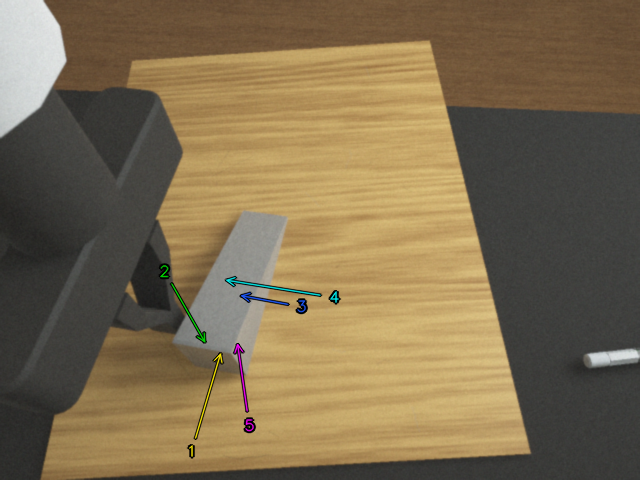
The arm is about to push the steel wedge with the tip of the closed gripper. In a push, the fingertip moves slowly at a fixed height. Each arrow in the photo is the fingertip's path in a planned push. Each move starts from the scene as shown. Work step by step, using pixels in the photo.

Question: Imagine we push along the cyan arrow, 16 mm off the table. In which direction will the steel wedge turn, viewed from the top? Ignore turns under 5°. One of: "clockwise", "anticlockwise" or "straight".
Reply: Center of mass: [233, 300]
Path: [320, 295] to [226, 280]
Looking along the push, its line passes 12 mm right of the center of mass.
Pushing on the right turns it counterclockwise.
Answer: anticlockwise

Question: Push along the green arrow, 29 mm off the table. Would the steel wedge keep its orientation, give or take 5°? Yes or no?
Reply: Center of mass: [233, 300]
Path: [171, 283] to [204, 341]
Looking along the push, its line passes 26 mm right of the center of mass.
Pushing on the right turns it counterclockwise.
Answer: No
